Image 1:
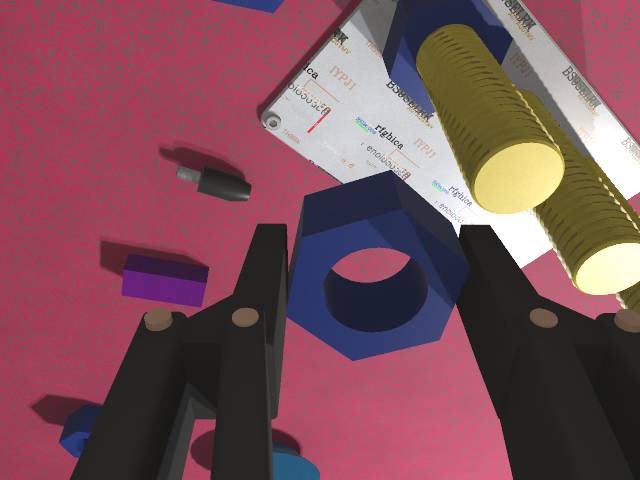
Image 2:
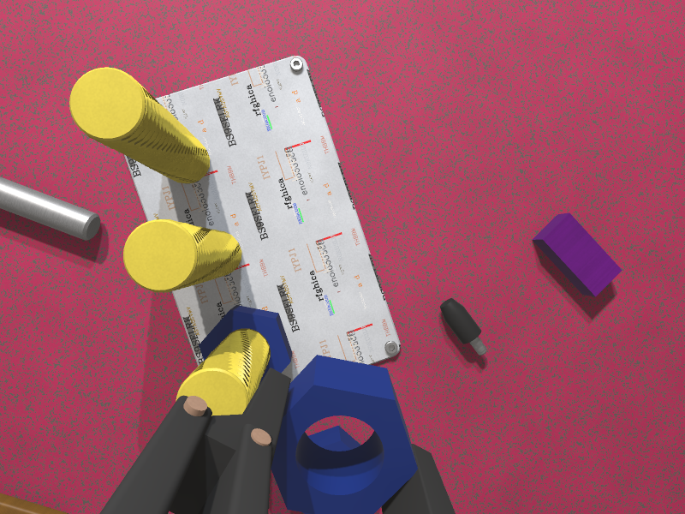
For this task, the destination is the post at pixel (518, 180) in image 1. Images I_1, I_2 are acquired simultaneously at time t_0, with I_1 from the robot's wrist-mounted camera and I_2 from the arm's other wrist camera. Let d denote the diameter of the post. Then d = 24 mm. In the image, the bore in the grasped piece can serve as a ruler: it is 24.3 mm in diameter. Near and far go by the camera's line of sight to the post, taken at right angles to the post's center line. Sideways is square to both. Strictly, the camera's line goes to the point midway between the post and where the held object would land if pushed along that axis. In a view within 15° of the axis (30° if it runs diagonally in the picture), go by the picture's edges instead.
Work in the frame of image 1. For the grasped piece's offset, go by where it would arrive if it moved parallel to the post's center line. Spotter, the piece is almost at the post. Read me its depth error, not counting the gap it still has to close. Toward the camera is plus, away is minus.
-1 mm

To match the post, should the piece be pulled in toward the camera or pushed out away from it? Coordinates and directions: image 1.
Pulled in

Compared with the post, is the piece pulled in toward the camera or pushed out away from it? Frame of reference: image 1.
Pushed out

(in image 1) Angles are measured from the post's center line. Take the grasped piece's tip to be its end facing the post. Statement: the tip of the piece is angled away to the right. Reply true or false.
false

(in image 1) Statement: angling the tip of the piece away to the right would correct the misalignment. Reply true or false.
true

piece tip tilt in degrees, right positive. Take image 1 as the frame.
-1.8

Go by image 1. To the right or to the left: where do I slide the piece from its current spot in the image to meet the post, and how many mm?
To the right, 41 mm

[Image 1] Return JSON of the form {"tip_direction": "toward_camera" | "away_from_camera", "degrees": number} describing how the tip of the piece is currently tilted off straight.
{"tip_direction": "away_from_camera", "degrees": 10.7}
